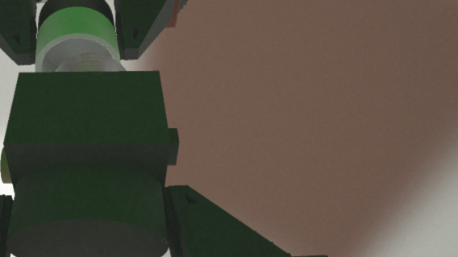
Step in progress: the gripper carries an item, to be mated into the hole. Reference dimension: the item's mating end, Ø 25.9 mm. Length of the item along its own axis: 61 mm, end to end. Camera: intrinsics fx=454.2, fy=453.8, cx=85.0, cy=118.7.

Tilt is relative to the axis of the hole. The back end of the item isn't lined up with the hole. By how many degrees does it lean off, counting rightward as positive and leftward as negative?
-4°

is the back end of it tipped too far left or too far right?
left

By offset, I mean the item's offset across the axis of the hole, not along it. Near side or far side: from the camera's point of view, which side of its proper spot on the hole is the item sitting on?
Near side

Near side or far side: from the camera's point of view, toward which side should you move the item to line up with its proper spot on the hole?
Far side

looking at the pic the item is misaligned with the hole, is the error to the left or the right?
to the right

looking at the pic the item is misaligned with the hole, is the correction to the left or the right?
to the left
